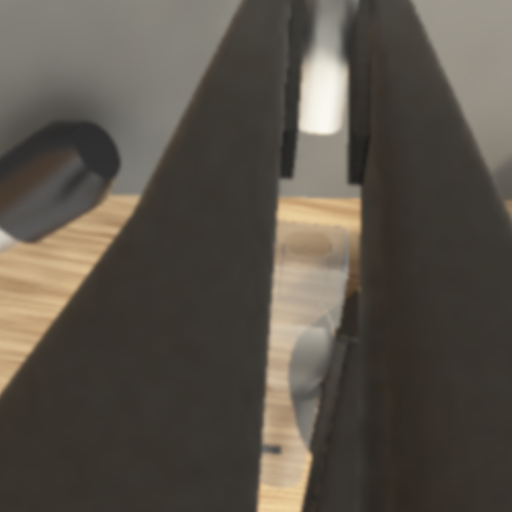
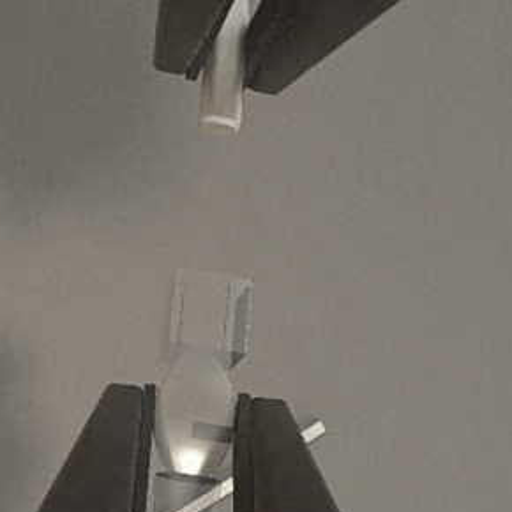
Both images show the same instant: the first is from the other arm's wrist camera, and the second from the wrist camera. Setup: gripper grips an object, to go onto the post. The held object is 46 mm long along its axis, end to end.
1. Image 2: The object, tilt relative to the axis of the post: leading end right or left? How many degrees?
1° right
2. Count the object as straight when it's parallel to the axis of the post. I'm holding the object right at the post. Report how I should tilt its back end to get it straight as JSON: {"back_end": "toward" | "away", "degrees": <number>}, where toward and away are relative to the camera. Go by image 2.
{"back_end": "toward", "degrees": 2}
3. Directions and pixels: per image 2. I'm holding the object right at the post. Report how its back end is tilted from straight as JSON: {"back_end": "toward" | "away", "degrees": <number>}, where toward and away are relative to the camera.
{"back_end": "away", "degrees": 2}
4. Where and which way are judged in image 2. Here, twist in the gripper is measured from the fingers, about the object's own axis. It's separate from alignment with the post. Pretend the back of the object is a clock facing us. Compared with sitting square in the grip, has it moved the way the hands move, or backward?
It has moved the way the hands move, 10°.
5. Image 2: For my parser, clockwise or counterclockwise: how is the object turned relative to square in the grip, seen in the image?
clockwise
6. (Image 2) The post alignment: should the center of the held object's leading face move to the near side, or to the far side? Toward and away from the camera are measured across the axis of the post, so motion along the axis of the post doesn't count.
near side
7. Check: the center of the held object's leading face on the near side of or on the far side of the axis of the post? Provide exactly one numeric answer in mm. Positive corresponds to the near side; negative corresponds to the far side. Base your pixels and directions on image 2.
-4
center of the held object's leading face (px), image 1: [308, 243]
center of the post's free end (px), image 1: [316, 126]
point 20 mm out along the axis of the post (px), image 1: [300, 258]
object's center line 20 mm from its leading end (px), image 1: [294, 353]
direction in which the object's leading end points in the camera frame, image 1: [0.08, -0.79, -0.61]
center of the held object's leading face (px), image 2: [206, 282]
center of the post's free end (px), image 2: [218, 129]
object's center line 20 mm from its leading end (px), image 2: [193, 427]
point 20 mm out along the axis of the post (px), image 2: [207, 267]
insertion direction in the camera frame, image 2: [0.08, -0.97, 0.24]
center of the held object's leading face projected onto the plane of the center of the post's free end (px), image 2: [218, 143]
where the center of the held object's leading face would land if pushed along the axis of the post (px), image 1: [324, 109]
